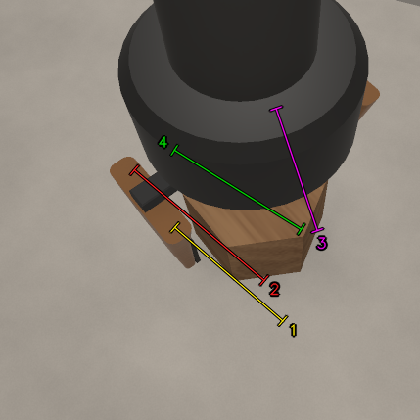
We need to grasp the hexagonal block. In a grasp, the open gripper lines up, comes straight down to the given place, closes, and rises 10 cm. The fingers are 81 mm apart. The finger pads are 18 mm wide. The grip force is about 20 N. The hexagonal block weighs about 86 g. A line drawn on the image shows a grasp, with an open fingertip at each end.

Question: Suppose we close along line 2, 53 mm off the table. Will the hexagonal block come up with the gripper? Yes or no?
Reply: No
